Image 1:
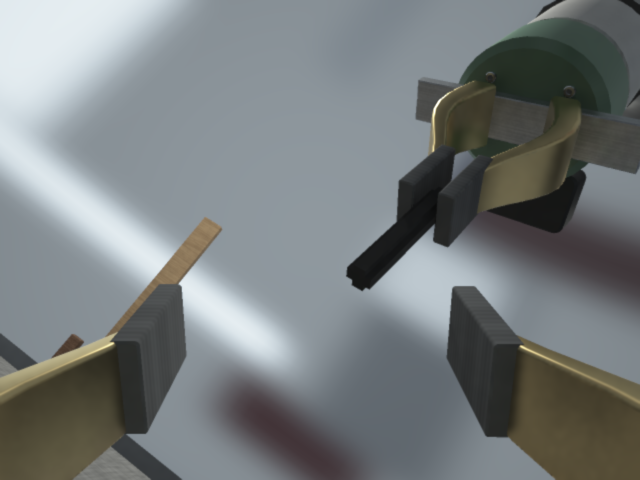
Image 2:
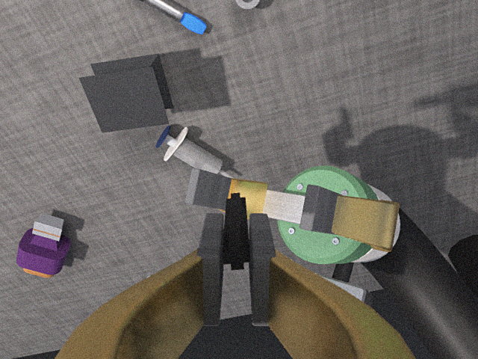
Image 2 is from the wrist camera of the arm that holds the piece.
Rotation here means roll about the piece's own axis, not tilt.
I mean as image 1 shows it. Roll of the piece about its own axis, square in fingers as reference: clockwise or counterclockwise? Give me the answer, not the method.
Clockwise

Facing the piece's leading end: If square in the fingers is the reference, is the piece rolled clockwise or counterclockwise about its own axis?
Clockwise
